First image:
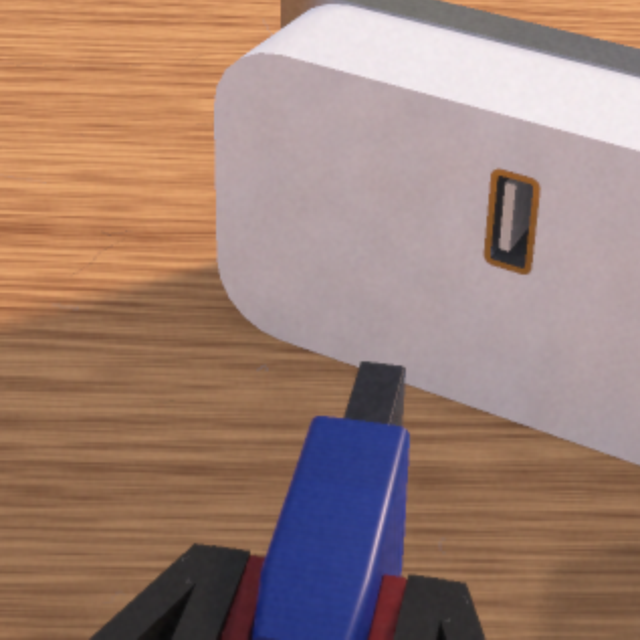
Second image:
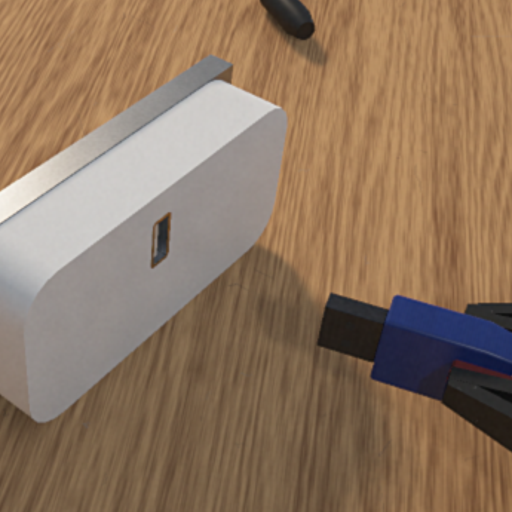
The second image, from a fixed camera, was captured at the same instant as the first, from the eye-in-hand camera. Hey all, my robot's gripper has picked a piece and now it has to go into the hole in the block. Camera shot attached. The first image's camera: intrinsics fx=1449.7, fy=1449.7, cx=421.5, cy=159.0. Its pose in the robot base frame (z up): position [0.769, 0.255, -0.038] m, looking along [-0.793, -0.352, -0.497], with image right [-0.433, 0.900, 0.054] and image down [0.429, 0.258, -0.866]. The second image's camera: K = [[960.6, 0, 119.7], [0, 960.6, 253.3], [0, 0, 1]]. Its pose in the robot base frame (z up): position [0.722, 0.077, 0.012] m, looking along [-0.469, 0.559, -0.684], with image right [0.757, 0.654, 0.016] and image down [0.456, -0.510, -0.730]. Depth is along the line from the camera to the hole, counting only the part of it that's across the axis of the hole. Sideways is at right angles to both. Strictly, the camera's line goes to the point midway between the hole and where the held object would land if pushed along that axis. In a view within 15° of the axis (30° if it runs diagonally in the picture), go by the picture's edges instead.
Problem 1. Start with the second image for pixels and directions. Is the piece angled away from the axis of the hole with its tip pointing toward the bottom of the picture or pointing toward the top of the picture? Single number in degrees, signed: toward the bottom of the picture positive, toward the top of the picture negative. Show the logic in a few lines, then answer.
Tip at [323, 319]
20 mm back along its center line: [421, 348]
If it were straight, that would be at [410, 369]
The difference has a component of 23.1 px toward the top of the picture
At about 5.08 px/mm, that's 23.1 / 5.08 = 4.5 mm
Its tail end leans asin(4.5 / 20) = 13° that way, so its tip points toward the bottom of the picture
Answer: 13
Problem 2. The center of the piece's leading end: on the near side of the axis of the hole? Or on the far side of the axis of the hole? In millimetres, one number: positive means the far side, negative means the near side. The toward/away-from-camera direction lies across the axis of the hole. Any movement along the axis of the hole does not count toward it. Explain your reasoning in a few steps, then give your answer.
The second image: tip at [323, 319], hole at [160, 240]
The first image: tip at [381, 410], hole at [511, 222]
Let g be the gap along the axis, d the offset away from the second image's camera, and s the offset downward in the second image
s ≈ -2.7 mm
In the second image it looks 36.8 mm out along the axis: 0.9 g + 0.44 d = 36.8
In the first image it looks 2.0 mm across the axis (right is positive): 0.94 d - 0.34 s = 2.0
Solving: g = 40.3 mm, d = 1.2 mm
Answer: 1.2
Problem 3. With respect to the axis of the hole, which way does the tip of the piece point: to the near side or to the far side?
near side
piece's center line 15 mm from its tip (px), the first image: [352, 514]
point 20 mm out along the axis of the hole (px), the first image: [442, 305]
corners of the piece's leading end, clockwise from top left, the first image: [360, 358], [406, 364], [401, 460], [357, 454]
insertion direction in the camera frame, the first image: [0.43, -0.43, 0.79]
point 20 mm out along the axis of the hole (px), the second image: [233, 282]
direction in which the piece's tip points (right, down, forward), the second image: [-0.92, -0.28, 0.29]
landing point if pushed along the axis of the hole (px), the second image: [168, 231]
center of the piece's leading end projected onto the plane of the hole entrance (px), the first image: [533, 221]
